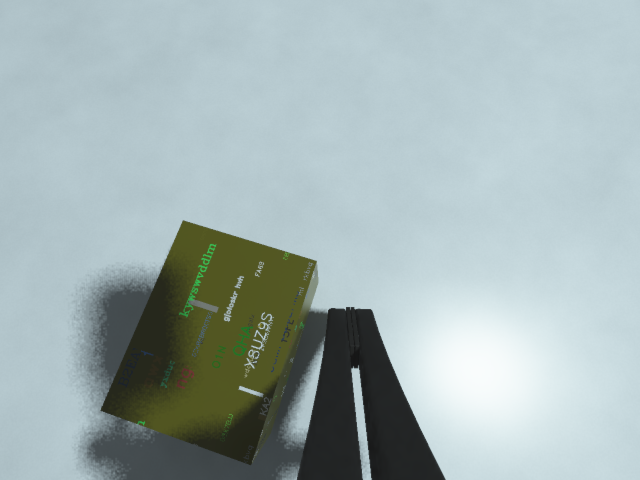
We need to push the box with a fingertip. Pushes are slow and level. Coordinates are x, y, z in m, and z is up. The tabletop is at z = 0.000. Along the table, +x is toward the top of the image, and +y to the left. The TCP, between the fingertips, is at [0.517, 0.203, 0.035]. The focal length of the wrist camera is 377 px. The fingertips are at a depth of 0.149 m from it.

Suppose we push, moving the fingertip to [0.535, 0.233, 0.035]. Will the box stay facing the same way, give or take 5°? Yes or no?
No

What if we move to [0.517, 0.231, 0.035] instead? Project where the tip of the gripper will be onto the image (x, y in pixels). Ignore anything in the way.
[278, 316]

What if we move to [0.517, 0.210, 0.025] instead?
[330, 318]

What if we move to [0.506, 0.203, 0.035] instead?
[350, 343]

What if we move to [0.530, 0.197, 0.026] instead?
[361, 287]
